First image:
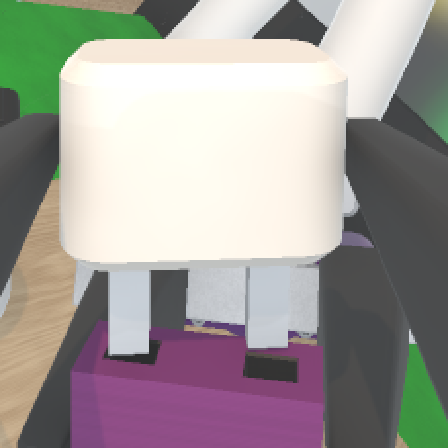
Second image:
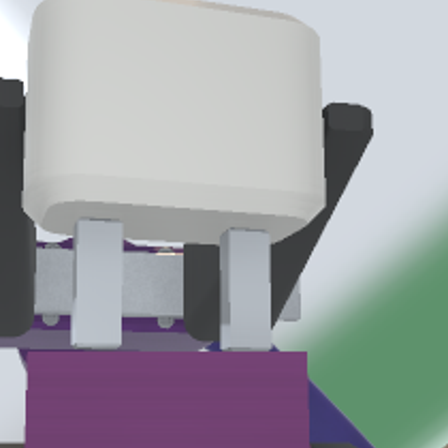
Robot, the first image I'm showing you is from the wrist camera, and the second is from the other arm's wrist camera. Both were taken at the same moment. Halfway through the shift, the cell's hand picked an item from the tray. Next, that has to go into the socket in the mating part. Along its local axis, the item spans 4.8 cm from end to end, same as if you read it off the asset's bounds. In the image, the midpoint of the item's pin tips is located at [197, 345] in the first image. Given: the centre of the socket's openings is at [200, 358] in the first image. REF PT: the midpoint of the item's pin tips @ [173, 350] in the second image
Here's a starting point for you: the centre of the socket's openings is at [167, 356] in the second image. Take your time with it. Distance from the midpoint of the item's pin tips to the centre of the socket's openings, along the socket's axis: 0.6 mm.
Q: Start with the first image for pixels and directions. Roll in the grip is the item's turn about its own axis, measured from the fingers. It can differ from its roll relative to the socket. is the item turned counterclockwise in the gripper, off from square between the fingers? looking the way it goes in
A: yes
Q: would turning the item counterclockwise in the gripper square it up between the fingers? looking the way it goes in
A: no
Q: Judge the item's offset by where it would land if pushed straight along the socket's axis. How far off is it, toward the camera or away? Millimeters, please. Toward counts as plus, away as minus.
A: -2 mm
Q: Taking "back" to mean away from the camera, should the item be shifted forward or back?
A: forward
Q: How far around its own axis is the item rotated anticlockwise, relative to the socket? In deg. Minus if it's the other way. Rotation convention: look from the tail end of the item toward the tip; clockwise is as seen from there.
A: +15
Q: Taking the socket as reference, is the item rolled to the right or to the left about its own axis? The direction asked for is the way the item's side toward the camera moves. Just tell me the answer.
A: right
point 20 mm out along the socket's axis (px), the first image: [202, 235]
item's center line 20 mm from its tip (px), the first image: [199, 225]
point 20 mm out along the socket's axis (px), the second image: [167, 220]
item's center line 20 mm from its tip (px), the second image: [173, 212]
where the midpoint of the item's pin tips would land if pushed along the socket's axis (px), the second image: [173, 354]
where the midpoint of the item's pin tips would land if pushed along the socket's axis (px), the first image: [197, 349]
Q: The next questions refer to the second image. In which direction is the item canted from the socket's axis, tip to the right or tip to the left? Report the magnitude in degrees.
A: 0 degrees
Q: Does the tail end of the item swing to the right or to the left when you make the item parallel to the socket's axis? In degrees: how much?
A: 0 degrees
